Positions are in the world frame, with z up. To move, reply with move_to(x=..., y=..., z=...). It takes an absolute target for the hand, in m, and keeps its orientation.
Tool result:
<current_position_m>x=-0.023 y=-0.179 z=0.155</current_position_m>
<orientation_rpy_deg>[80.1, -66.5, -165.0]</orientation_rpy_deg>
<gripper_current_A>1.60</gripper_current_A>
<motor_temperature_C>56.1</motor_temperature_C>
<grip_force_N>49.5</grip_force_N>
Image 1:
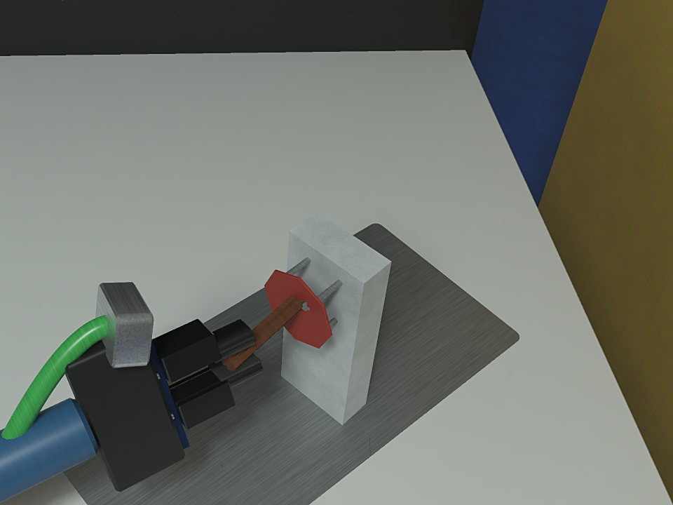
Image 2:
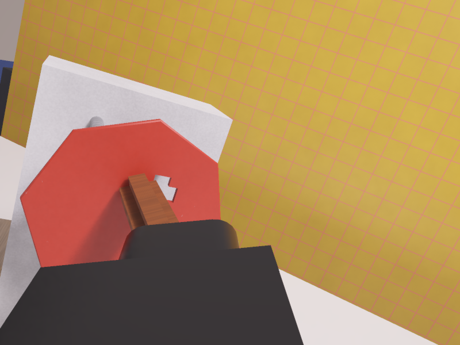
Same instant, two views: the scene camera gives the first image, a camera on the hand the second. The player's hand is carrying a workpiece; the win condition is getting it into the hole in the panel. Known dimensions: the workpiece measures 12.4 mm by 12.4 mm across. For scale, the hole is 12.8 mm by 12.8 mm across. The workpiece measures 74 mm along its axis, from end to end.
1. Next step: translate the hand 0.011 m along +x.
move_to(x=-0.012, y=-0.179, z=0.155)
